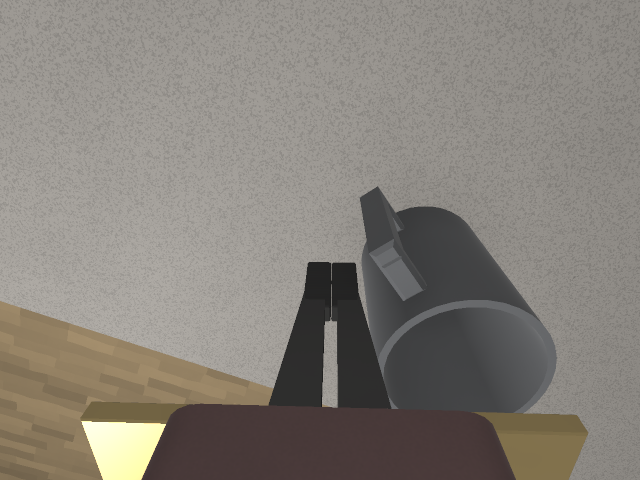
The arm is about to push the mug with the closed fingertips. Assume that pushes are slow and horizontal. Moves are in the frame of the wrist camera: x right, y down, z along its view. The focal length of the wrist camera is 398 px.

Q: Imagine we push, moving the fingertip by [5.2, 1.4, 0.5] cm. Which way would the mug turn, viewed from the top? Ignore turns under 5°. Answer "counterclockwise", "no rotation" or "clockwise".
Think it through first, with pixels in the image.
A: The push goes from [331, 268] to [440, 298].
In the image, it goes mostly right.
The center of mass is at [428, 290]. Projected to the push's height, it's at [440, 320].
The push's line passes above the center of mass.
Pushing right, above the center of mass, turns it clockwise.
Answer: clockwise

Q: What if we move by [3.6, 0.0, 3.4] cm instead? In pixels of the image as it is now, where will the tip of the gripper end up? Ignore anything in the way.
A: [395, 264]

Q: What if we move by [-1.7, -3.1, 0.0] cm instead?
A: [295, 202]

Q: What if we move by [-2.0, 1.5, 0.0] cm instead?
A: [287, 300]

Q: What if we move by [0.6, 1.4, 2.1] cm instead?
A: [342, 292]

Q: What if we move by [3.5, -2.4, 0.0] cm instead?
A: [407, 216]

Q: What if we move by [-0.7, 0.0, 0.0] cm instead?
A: [316, 268]

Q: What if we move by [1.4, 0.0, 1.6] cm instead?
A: [357, 266]

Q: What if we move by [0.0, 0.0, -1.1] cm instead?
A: [332, 270]
